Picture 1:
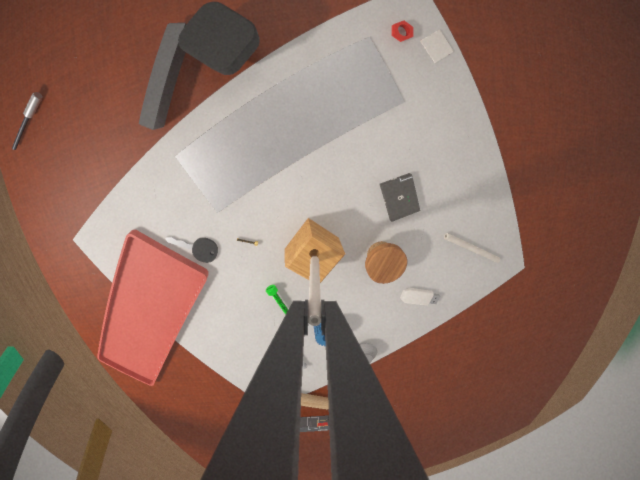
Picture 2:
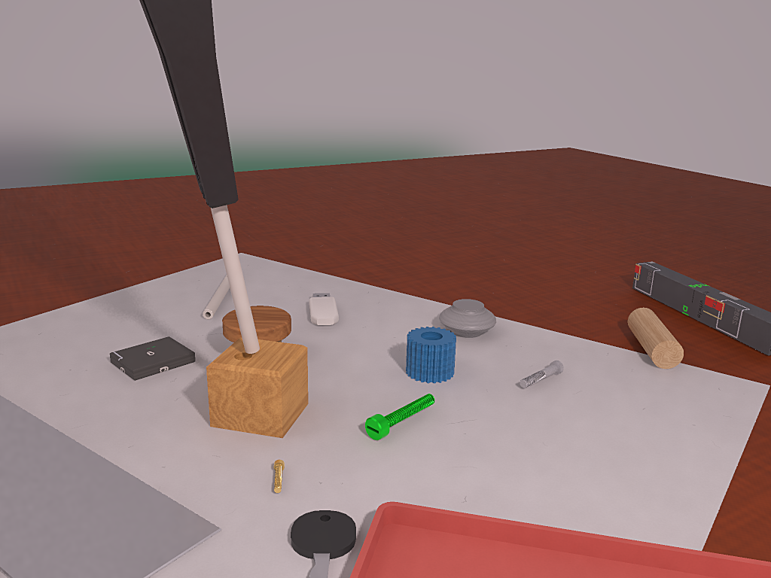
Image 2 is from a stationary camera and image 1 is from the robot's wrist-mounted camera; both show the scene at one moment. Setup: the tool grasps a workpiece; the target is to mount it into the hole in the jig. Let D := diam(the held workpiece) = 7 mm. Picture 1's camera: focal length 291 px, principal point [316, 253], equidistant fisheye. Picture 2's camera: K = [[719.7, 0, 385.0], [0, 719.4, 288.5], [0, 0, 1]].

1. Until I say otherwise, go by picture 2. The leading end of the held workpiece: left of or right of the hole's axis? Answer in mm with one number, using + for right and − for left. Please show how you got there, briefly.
Tip at [252, 349], hole at [243, 356]
Gap along the axis ≈ 2.8 mm
Pushed straight in, it lands at [252, 354]
Its miss has a component of 9.6 px right
Scale that way ≈ 2.11 px/mm
Offset = 9.6 / 2.11 = 4.5 mm
Answer: 4.5

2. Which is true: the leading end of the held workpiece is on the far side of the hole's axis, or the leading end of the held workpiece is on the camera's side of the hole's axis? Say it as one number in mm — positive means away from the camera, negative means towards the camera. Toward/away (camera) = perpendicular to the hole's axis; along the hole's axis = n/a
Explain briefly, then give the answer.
Picture 2: tip at [252, 349], hole at [243, 356]
Picture 1: tip at [314, 260], hole at [314, 253]
Let g be the gap along the axis, d the offset away from picture 2's camera, and s the offset to the right in picture 2
s ≈ 4.5 mm
In picture 2 it looks 3.0 mm out along the axis: 0.91 g + 0.41 d = 3.0
In picture 1 it looks -0.8 mm across the axis (right is positive): 0.93 d - 0.37 s = -0.8
Solving: g = 2.9 mm, d = 0.9 mm
Answer: 0.9

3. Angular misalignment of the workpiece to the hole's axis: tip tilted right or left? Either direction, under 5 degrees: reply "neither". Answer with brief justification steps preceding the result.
Tip at [252, 349]
50 mm back along its center line: [230, 257]
If it were straight, that would be at [248, 249]
The difference has a component of 17.8 px left
At about 2.25 px/mm, that's 17.8 / 2.25 = 7.9 mm
Its tail end leans asin(7.9 / 50) = 9° that way, so its tip points right
Answer: Right

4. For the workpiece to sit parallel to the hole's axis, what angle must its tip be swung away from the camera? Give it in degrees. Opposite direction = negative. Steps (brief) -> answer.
If it were straight, the workpiece would be seen about 66° from end-on
It's seen about 58° from end-on
Its tail end leans 66 - 58 = 8° towards the camera, so its tip points away from the camera
Answer: -8

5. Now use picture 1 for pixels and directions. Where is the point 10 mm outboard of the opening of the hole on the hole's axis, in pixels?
[315, 259]

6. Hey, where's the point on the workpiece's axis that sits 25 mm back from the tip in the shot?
[314, 271]

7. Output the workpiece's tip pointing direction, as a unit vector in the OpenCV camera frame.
[-0.01, -0.31, 0.95]

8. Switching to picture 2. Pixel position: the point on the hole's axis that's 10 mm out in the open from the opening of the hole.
[242, 337]

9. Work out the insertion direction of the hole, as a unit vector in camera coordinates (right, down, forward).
[-0.02, 0.94, 0.33]

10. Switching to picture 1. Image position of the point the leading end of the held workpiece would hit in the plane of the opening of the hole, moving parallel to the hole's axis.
[314, 258]

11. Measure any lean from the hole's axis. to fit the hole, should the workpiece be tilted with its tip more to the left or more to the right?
left
